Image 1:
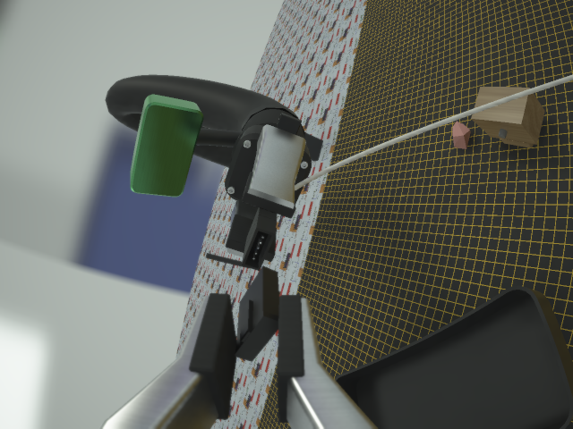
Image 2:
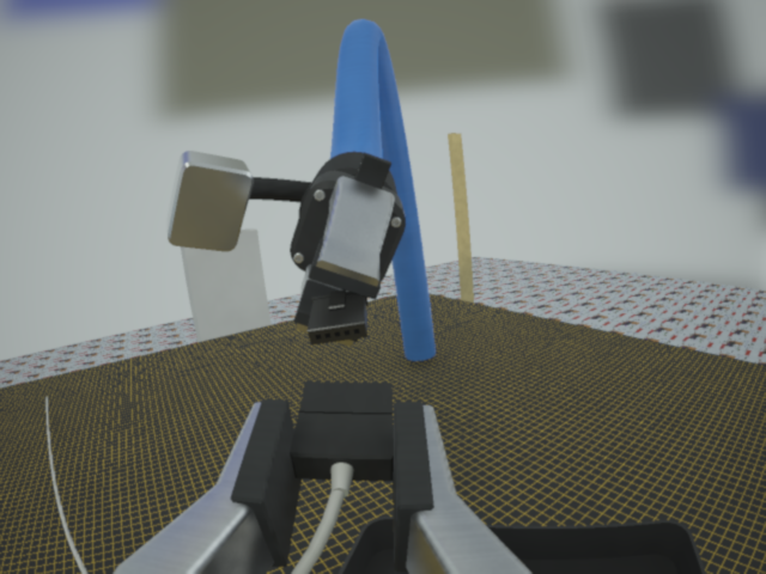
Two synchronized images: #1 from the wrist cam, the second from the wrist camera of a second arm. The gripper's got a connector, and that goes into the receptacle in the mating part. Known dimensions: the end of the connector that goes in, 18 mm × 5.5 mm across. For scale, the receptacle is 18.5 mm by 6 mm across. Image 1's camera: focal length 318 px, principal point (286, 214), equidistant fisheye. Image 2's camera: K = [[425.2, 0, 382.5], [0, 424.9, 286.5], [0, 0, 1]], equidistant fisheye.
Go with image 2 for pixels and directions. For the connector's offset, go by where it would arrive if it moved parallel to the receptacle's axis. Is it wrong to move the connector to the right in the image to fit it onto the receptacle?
No
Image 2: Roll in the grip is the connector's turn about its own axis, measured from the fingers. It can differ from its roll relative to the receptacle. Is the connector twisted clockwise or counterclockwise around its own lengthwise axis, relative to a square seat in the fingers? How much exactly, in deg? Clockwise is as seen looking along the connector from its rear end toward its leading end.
29° clockwise
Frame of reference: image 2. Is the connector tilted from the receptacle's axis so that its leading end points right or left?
Right
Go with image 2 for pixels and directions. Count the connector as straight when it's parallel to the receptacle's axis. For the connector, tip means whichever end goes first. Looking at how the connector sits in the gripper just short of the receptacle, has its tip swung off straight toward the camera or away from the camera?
Its tip has swung 3° toward the camera.
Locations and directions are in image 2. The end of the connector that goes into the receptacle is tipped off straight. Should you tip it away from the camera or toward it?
away
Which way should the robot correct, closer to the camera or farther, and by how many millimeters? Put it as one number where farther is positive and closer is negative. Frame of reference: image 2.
-1 mm
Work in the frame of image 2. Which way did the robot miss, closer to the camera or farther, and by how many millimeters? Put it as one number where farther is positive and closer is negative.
+1 mm
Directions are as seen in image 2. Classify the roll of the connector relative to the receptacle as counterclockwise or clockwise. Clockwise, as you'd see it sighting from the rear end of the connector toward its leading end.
Clockwise
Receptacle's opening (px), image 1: (257, 250)
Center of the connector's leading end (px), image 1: (258, 287)
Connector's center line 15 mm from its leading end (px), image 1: (257, 318)
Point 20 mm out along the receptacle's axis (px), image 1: (253, 280)
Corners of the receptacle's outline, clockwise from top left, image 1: (258, 230), (272, 235), (257, 268), (244, 264)
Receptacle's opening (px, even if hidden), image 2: (349, 395)
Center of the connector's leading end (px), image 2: (337, 334)
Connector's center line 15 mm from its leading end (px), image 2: (339, 312)
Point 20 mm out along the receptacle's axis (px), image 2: (353, 350)
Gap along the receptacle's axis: 29 mm
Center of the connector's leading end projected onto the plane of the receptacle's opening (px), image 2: (326, 396)
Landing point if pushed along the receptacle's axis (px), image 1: (263, 240)
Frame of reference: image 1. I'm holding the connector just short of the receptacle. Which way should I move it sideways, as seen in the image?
Left.
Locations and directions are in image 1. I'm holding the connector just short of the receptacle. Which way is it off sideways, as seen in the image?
Right.
